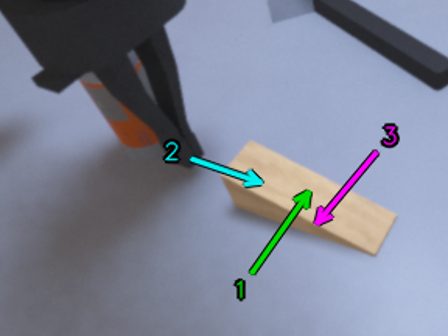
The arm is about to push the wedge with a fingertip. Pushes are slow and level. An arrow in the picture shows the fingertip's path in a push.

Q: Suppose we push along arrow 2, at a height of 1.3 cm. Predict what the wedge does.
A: It slides along with almost no turn.
